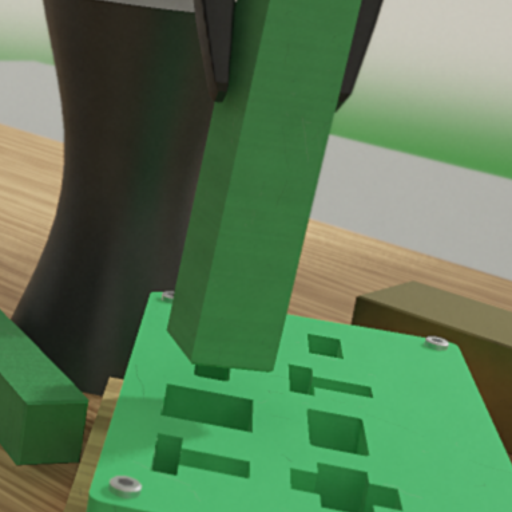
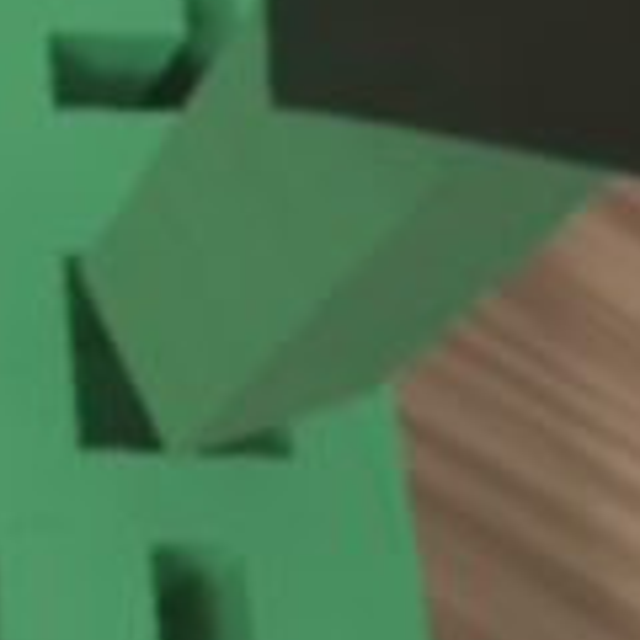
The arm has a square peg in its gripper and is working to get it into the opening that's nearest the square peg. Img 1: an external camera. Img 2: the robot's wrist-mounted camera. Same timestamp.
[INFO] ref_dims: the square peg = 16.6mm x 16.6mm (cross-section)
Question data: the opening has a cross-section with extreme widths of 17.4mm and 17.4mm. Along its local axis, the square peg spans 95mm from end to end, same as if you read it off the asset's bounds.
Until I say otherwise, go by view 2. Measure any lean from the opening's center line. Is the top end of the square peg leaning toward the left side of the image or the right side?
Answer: Left side
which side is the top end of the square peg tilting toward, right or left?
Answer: left
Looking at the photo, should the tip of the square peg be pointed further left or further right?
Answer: It should be pointed further left.
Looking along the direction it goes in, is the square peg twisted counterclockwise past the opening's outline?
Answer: Yes.
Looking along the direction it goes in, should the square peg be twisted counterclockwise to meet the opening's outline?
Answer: No.
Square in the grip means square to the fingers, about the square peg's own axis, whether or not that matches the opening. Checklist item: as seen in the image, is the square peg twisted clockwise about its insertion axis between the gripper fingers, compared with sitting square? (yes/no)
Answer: No
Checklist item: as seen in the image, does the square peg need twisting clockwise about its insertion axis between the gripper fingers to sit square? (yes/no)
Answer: Yes
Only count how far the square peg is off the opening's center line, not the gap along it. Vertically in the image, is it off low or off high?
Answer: Low
